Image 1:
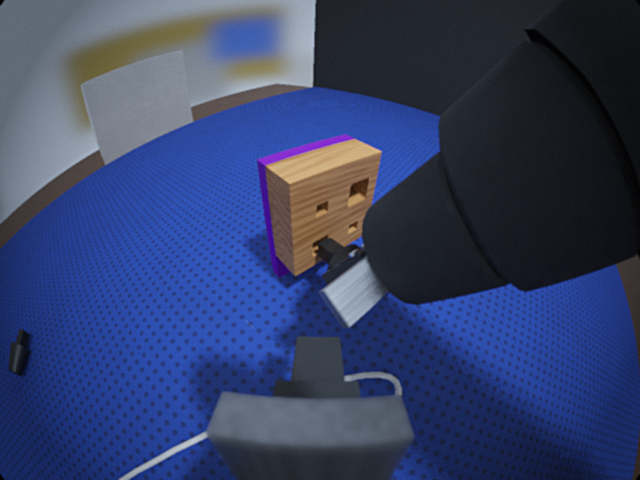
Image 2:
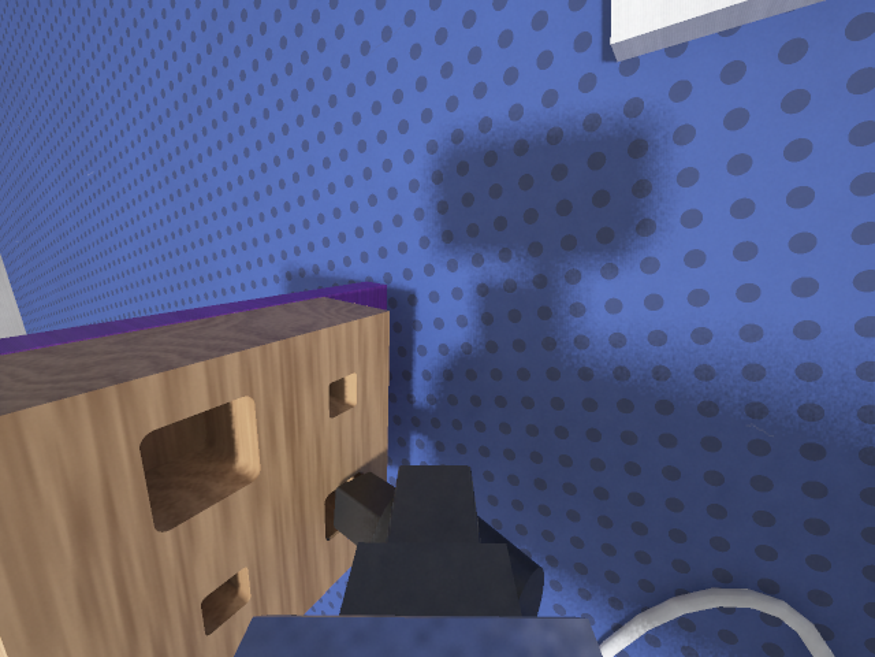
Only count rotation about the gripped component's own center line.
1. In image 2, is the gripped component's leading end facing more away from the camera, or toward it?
away
